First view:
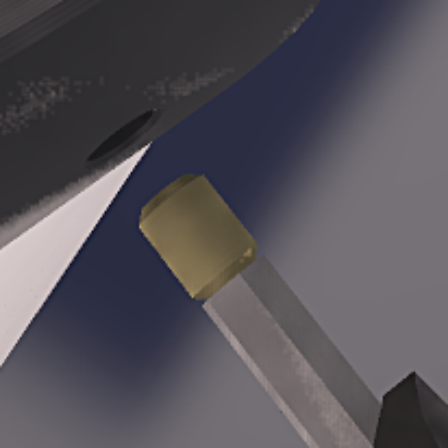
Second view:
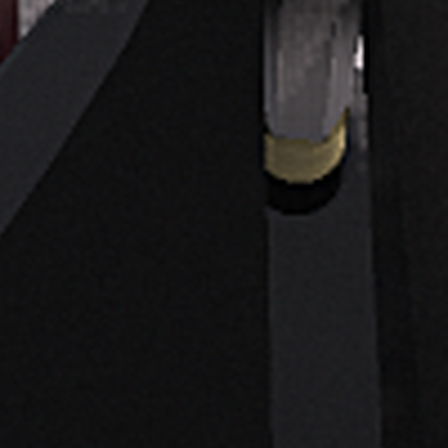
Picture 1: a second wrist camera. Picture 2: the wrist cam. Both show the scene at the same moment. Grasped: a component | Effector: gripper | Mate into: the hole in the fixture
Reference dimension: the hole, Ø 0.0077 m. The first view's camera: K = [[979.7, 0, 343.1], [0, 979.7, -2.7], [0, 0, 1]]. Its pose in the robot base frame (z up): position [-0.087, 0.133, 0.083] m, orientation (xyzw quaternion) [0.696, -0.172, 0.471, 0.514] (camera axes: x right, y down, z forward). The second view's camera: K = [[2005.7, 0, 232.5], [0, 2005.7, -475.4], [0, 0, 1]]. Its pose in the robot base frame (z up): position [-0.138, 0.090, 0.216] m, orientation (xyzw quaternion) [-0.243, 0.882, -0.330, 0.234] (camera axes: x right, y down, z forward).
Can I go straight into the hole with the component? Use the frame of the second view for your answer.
Yes. It's lined up and straight, so guide it straight in.
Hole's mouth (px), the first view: (124, 138)
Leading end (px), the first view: (165, 192)
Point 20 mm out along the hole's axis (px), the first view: (262, 318)
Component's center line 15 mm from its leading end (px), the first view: (270, 329)
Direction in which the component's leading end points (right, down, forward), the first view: [-0.64, -0.75, 0.17]
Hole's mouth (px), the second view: (296, 165)
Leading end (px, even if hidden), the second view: (298, 140)
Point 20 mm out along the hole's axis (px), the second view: (303, 77)
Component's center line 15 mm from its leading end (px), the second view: (304, 72)
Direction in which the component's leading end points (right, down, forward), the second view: [0.00, 0.58, 0.82]
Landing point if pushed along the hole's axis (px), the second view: (296, 165)
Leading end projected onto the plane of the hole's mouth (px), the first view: (123, 138)
